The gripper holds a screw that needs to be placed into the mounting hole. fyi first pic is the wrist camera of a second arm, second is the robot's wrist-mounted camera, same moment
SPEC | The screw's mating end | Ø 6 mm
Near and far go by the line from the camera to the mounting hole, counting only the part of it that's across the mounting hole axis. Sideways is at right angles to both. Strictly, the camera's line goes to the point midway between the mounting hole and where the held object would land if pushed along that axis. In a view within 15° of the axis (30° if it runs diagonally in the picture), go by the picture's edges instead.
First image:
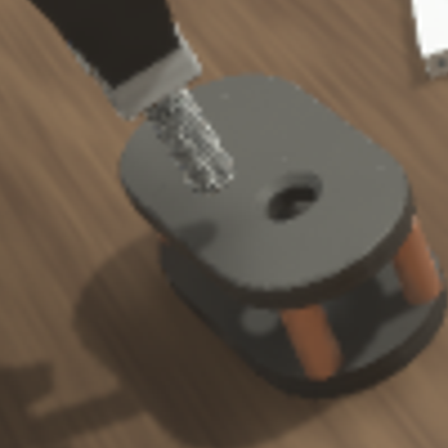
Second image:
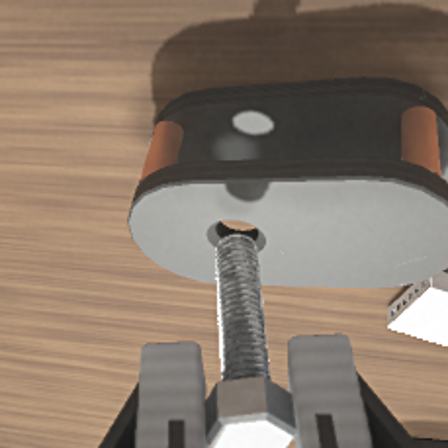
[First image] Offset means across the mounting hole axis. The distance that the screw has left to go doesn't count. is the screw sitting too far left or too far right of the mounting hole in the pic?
too far left
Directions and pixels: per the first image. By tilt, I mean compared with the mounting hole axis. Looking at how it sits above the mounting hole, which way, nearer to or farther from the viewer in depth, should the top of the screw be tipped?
Toward the viewer
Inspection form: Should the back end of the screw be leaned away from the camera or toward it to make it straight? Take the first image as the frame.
The back end should be leaned 10° toward the camera.
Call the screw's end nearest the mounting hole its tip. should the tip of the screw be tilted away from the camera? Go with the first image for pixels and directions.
yes
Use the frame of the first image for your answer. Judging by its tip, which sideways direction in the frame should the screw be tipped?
Left
